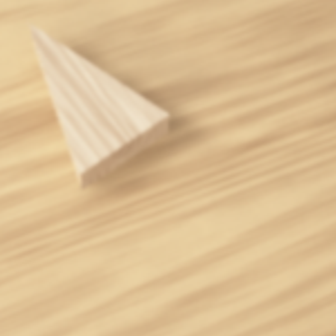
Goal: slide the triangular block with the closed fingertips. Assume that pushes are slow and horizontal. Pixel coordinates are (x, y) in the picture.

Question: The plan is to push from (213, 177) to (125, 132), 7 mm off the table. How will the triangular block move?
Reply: It slides along with almost no turn.
